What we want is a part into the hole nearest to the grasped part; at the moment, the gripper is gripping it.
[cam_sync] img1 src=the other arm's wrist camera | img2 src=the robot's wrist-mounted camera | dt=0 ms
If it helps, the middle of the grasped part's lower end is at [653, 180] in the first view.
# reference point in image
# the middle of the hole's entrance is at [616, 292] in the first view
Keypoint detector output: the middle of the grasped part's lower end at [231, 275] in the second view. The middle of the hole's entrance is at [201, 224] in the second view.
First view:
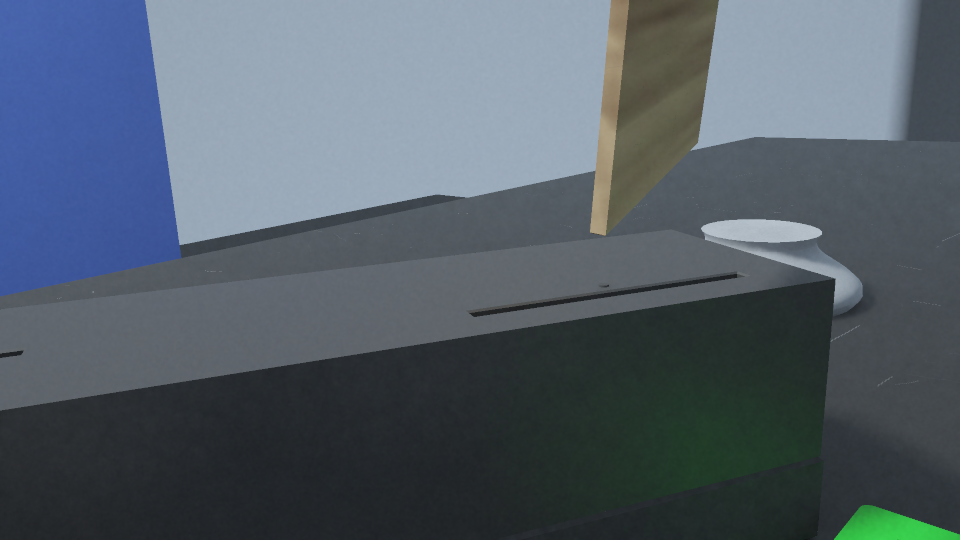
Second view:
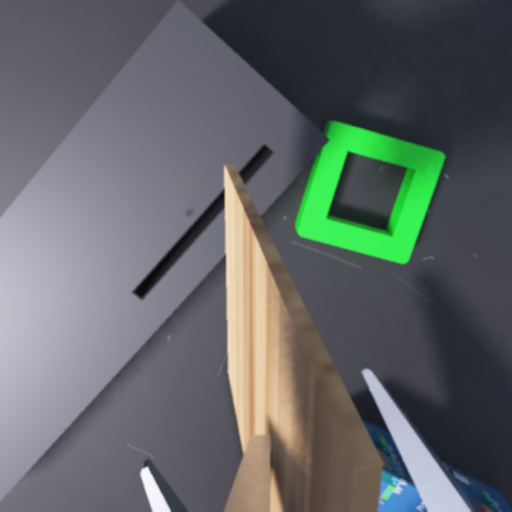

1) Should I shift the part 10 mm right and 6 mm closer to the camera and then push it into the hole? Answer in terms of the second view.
No. That move goes the wrong way. Swing the part's tail end 8.8° left and 6.0° closer to the camera, pivoting on its tip. Twist it 42.5° clockwise, as seen from its tail end. Shift the part 10 mm left and 6 mm closer to the camera. Then slide it straight in.
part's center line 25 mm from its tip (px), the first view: [673, 24]
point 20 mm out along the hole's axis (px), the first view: [617, 187]
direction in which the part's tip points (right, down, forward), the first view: [-0.02, 0.91, 0.42]
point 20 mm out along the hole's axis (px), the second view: [196, 243]
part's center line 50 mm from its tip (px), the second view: [269, 417]
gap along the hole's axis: 22 mm
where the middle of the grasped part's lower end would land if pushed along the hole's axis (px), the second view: [232, 249]
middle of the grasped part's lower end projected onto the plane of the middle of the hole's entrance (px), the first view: [650, 308]
